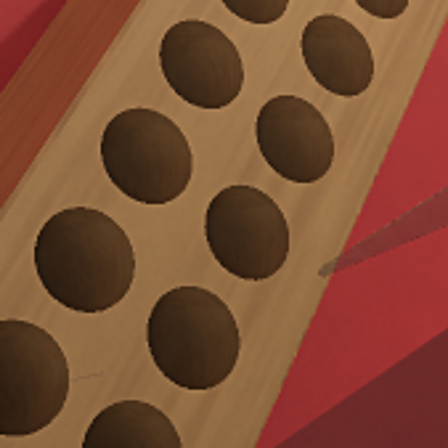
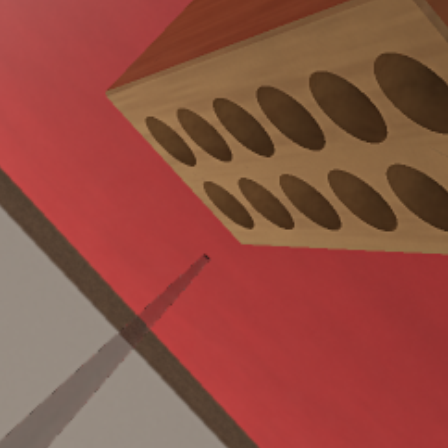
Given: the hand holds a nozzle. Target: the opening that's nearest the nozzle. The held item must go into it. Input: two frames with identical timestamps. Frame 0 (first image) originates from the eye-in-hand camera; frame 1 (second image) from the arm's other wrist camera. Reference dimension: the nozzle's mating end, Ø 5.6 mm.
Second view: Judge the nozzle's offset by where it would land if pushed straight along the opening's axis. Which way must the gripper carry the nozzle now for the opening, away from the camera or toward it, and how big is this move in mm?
Away from the camera, 0.6 mm.
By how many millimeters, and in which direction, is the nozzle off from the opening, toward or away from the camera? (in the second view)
0.6 mm toward the camera
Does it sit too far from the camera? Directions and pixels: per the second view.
No.
